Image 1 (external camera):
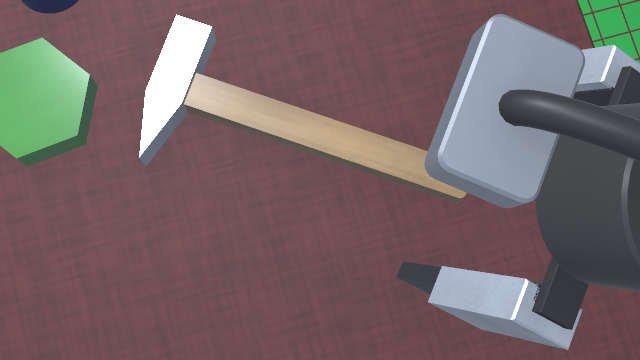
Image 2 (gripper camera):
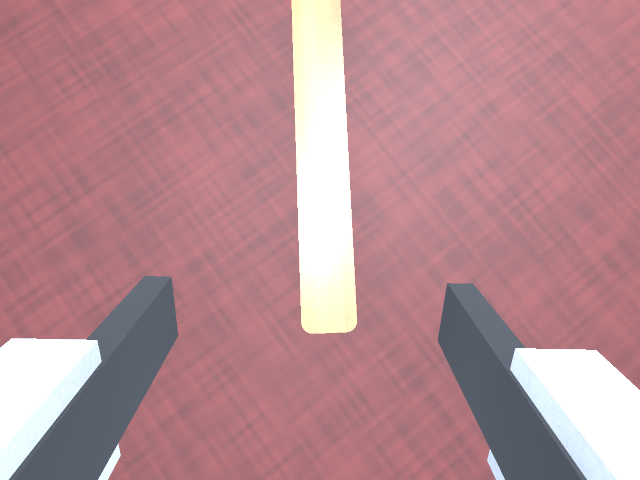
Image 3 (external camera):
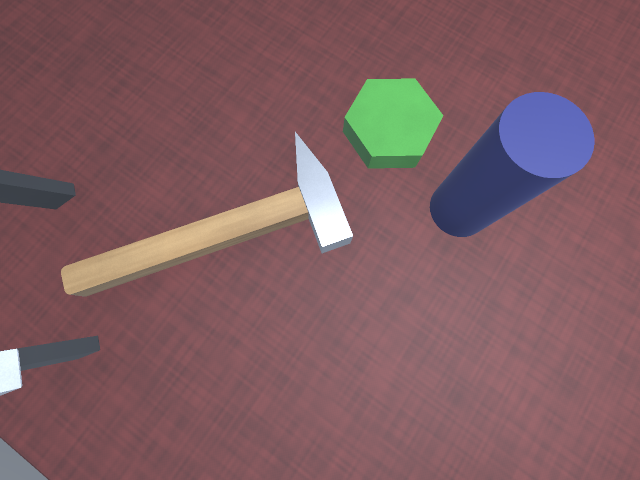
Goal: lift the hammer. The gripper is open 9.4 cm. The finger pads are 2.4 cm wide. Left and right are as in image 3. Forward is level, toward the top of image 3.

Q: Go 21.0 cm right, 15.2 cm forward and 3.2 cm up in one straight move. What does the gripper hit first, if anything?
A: Nothing
